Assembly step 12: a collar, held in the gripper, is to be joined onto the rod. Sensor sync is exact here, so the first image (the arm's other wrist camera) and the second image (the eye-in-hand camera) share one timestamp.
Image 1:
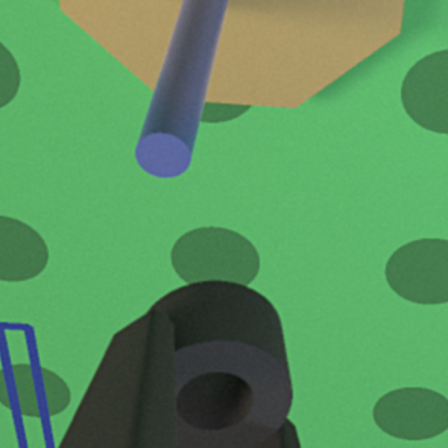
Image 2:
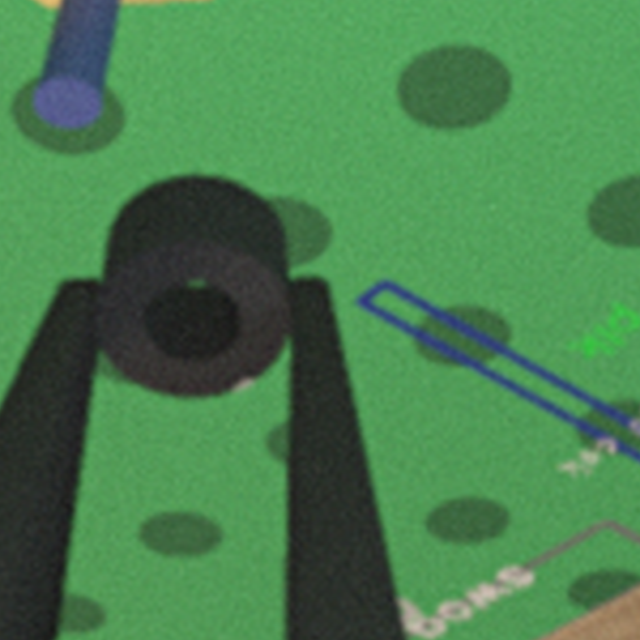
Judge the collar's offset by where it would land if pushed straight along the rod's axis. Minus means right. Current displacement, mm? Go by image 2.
-18.2 mm
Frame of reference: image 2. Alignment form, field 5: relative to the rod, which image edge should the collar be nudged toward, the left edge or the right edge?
Left edge
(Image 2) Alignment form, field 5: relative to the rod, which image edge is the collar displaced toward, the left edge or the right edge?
Right edge
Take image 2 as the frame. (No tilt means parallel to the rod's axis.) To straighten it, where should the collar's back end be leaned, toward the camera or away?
It should be leaned away from the camera.
